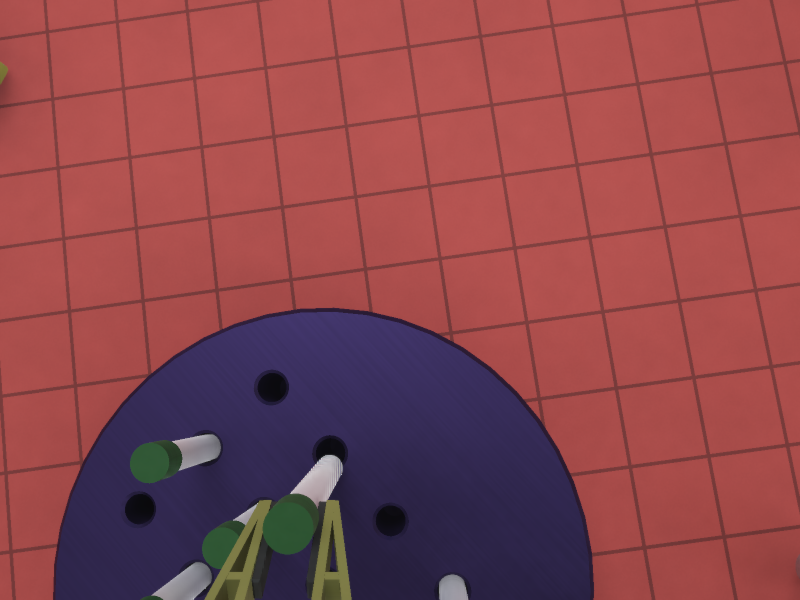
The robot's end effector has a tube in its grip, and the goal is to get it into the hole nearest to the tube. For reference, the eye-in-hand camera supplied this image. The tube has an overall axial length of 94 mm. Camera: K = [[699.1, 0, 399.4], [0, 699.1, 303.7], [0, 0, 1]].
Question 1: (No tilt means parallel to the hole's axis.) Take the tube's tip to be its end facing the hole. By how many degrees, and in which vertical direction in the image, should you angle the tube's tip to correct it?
2° down

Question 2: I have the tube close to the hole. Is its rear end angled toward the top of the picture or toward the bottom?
Bottom

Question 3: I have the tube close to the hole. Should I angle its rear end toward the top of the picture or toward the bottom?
Top

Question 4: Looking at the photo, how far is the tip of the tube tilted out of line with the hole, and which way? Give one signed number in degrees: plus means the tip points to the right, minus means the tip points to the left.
-2°

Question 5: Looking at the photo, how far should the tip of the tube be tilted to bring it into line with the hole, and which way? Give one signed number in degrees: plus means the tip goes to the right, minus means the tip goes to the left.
2°

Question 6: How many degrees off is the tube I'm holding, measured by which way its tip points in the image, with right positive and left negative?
-2°

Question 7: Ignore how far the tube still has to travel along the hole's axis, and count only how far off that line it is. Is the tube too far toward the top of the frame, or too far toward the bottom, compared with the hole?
Too far toward the bottom

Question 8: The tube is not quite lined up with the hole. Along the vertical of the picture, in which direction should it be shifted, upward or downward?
Upward
